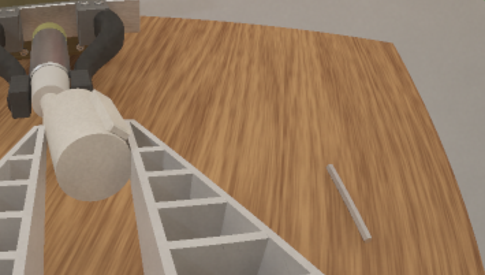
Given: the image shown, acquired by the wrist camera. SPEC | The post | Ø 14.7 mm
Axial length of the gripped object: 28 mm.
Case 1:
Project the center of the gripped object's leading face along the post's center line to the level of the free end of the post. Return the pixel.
[72, 95]
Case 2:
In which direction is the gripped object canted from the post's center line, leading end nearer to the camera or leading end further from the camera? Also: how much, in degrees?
3 degrees further
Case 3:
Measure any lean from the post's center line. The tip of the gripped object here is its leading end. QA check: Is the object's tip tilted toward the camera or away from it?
The tip is tilted 3° away from the camera.
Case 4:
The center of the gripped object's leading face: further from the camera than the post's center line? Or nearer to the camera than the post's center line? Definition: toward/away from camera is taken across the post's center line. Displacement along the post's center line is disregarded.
nearer
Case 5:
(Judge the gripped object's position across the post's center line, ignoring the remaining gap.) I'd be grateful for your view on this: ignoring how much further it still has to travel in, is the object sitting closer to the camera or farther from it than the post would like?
closer
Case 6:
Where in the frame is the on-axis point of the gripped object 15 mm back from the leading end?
[84, 142]
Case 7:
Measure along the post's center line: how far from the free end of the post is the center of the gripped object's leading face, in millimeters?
15 mm
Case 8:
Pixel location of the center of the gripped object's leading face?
[74, 118]
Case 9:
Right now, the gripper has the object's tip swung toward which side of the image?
Left
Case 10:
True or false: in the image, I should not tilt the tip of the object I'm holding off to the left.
True
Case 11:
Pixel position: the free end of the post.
[51, 117]
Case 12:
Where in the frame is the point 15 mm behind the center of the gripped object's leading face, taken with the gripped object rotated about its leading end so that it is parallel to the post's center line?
[78, 145]
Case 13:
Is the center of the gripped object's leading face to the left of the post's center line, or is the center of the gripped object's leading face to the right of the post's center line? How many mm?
7 mm right
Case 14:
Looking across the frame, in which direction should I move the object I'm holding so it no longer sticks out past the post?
To the left.
